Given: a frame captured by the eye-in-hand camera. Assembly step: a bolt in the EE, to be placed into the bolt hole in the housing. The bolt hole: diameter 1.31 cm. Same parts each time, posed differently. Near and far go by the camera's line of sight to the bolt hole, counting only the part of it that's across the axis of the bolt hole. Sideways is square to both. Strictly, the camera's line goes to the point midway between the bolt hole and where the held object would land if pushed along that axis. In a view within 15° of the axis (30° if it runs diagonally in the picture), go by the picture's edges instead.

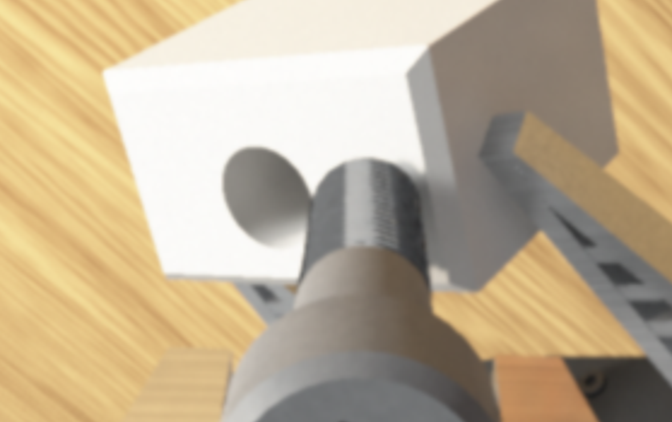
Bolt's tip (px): (365, 209)

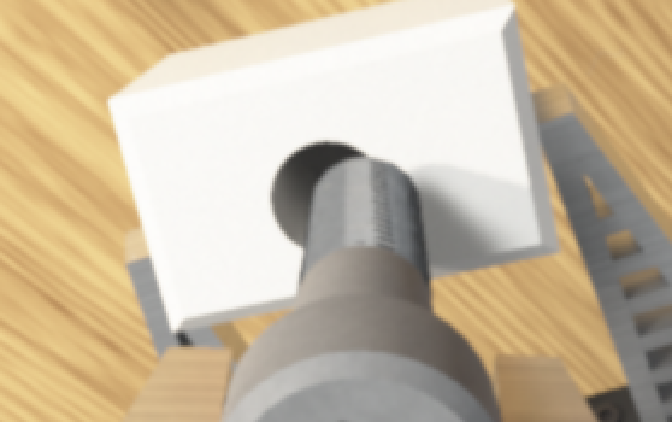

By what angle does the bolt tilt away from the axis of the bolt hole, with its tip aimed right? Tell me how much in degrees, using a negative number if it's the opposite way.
-1.2
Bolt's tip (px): (365, 209)
